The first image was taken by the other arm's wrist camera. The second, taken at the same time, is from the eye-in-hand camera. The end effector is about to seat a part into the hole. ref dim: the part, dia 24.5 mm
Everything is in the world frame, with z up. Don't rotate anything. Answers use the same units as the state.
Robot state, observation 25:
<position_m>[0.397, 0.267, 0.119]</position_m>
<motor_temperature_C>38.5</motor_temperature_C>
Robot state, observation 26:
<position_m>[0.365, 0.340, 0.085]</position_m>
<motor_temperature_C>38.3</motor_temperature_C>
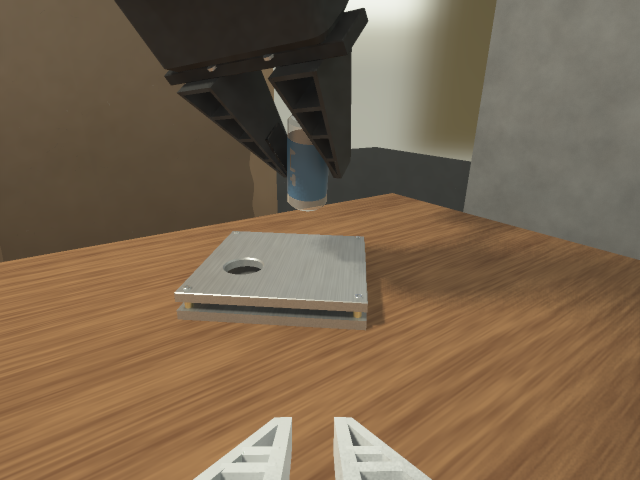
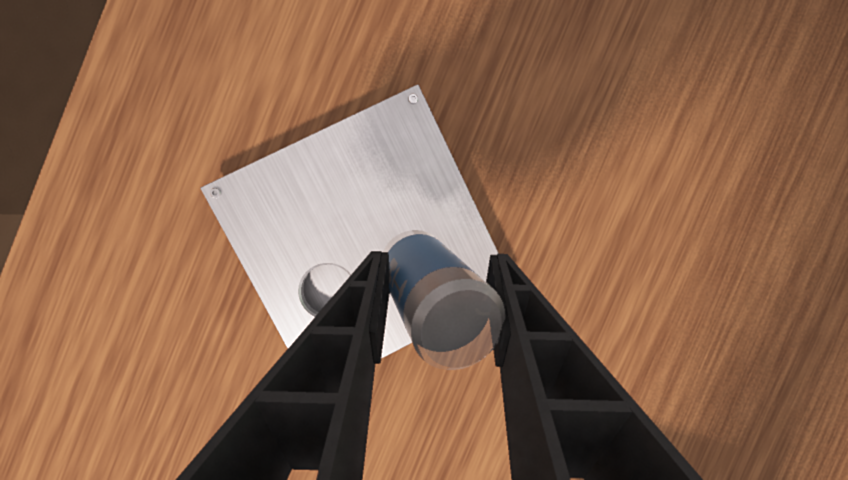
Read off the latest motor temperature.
38.3 C

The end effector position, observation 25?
[0.397, 0.267, 0.119]
